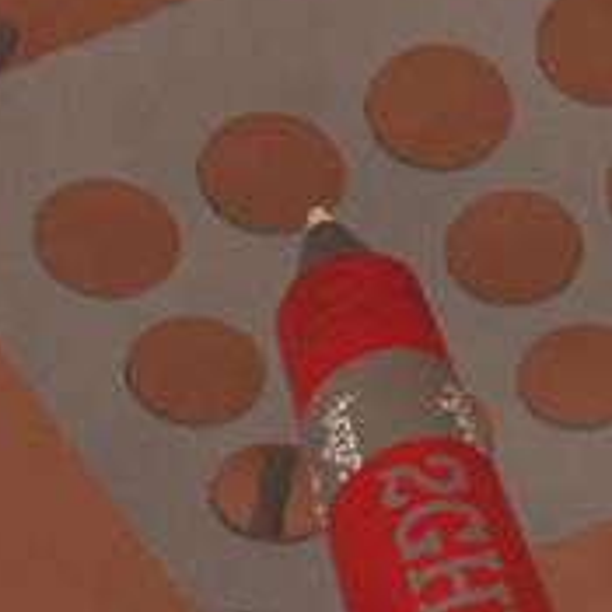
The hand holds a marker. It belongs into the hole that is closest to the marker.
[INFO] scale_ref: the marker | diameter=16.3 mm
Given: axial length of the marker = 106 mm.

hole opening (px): (271, 175)
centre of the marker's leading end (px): (317, 213)
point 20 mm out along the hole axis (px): (243, 268)
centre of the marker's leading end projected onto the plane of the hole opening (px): (321, 195)
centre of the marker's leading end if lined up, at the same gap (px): (266, 193)
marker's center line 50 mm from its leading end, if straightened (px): (248, 508)
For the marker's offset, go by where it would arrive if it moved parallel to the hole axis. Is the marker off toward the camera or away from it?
away
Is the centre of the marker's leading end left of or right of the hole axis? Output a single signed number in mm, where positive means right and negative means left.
6
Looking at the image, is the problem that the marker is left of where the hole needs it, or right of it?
It's right of it.
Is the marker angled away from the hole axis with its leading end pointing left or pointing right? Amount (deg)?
left, 16°
